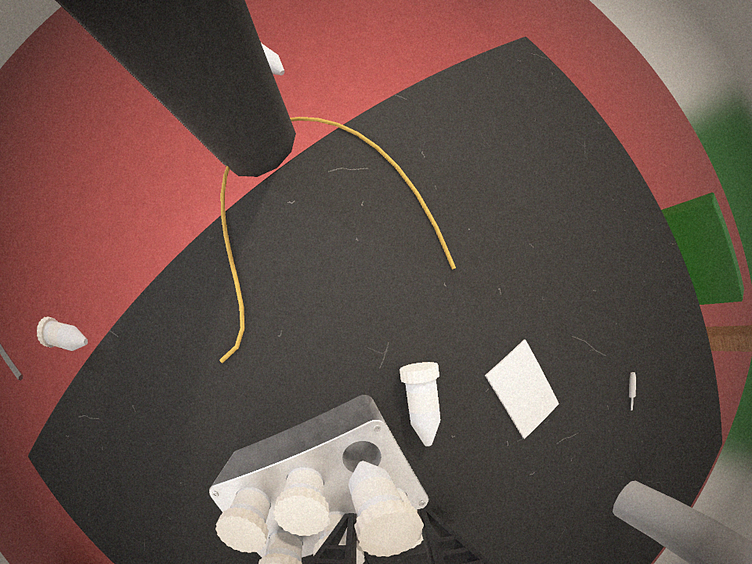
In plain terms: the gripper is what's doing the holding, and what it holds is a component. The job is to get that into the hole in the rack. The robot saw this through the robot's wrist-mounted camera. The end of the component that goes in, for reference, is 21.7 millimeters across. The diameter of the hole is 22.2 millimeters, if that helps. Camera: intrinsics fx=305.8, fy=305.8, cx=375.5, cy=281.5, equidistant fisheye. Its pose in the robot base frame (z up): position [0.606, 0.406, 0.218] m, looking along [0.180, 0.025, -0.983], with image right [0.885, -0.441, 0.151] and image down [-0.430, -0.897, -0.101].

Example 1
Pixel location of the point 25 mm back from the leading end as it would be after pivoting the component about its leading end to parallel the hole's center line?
[368, 487]
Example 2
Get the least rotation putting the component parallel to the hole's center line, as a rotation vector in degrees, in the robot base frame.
[-4, -3, 0]
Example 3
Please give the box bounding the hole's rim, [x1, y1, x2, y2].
[342, 441, 381, 473]
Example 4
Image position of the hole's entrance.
[361, 457]
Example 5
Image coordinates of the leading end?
[362, 464]
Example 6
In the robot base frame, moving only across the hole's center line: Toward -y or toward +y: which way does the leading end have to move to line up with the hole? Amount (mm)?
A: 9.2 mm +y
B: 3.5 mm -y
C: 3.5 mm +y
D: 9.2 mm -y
C
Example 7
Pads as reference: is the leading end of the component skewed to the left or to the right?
left
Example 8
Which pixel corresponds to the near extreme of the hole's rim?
[357, 441]
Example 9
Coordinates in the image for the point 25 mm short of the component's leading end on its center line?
[372, 488]
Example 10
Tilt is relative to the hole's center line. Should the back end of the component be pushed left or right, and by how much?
Left, 4°
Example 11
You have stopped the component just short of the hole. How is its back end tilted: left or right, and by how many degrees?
Right, 4°
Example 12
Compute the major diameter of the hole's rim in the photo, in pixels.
39
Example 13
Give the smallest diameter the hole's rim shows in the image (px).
33
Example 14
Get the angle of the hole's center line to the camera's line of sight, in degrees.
28
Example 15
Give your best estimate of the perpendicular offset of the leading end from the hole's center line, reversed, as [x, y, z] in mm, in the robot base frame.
[1.6, 3.5, 0.0]
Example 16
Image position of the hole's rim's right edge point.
[380, 453]
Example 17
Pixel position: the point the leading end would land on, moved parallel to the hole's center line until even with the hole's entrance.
[362, 463]
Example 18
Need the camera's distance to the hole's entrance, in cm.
18.3 cm
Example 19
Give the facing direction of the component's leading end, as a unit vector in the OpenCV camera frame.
[-0.22, 0.05, 0.97]
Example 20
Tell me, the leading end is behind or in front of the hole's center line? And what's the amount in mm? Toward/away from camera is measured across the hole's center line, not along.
3.8 mm behind
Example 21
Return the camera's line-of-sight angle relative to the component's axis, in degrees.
33
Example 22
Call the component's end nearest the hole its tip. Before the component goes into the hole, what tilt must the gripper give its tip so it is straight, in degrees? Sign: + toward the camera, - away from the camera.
-3°
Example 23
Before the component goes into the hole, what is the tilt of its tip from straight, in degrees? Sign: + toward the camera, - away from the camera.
+3°
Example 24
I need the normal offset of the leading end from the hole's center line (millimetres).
3.9
